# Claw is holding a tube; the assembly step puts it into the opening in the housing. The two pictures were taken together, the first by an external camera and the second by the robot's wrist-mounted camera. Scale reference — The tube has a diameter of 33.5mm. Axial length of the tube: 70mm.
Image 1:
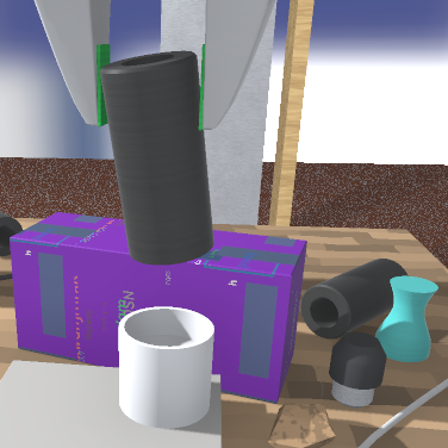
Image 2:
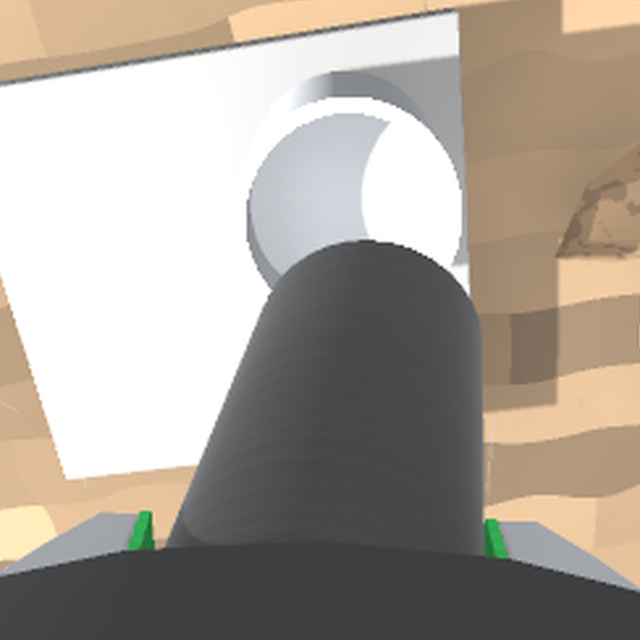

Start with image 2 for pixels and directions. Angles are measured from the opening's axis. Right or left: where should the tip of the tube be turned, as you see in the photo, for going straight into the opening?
left

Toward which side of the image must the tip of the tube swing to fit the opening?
Left

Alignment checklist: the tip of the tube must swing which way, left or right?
left

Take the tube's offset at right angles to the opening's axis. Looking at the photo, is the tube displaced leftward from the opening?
No

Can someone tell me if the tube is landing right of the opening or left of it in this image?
It's landing right of it.

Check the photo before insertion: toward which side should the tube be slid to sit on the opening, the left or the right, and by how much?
The left, 2 mm

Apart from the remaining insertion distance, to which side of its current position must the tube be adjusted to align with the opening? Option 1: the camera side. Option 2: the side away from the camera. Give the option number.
1

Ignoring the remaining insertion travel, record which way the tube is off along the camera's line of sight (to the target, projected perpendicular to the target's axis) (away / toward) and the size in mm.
Away, 9 mm

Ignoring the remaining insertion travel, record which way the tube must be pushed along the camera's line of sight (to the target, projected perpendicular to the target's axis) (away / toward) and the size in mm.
Toward, 9 mm

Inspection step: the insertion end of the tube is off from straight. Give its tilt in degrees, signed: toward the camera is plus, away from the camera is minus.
6°

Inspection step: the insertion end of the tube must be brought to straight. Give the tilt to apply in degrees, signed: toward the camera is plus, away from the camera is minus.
-6°

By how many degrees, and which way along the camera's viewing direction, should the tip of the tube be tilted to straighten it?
6° away from the camera
